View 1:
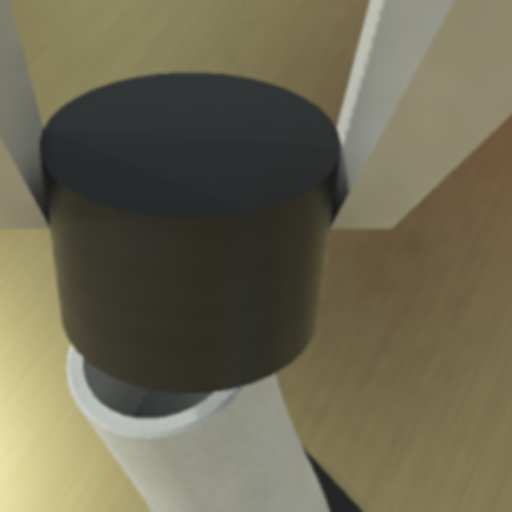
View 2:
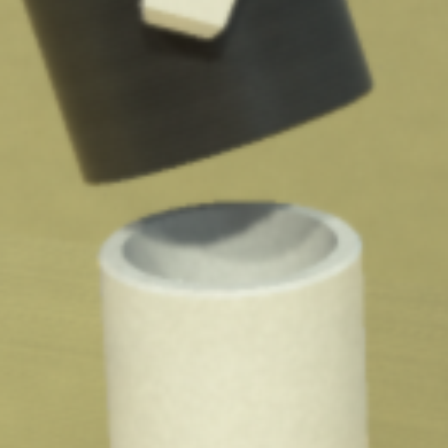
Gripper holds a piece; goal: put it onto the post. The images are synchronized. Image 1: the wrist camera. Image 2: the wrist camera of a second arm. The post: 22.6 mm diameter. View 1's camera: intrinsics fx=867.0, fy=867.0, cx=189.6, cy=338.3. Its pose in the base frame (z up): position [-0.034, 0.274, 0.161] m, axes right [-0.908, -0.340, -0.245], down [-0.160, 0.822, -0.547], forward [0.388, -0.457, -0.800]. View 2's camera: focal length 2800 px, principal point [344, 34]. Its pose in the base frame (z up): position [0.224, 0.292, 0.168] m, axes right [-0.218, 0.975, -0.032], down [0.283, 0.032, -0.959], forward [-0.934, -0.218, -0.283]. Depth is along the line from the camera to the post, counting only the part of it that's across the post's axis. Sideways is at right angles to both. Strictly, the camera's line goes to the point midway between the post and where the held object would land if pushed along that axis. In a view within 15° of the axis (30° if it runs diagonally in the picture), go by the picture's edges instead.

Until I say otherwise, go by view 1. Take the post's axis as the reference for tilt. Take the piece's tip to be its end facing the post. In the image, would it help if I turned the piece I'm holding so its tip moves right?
Yes
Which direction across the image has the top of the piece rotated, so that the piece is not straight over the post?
Right
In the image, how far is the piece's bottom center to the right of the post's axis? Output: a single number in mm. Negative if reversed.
4.8
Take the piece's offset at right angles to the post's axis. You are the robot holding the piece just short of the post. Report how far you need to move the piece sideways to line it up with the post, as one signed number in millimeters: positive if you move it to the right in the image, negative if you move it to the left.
-4.8 mm
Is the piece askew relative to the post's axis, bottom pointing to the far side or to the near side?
near side
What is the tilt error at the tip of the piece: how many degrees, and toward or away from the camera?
9° toward the camera
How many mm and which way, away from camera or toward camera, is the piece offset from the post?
2.8 mm toward the camera.
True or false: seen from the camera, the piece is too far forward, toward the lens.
True
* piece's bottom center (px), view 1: [190, 305]
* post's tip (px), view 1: [160, 346]
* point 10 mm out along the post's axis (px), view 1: [133, 294]
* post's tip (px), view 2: [230, 244]
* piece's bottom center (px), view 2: [230, 135]
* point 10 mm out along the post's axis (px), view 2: [224, 133]
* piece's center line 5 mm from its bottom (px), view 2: [211, 81]
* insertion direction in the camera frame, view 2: [0.03, 0.96, 0.28]
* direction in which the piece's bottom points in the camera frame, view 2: [0.31, 0.95, 0.07]
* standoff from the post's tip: 7.9 mm
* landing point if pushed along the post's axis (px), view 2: [233, 221]
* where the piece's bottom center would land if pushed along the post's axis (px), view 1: [207, 346]
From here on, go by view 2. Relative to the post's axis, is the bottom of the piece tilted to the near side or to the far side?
near side
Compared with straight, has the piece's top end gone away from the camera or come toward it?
Away
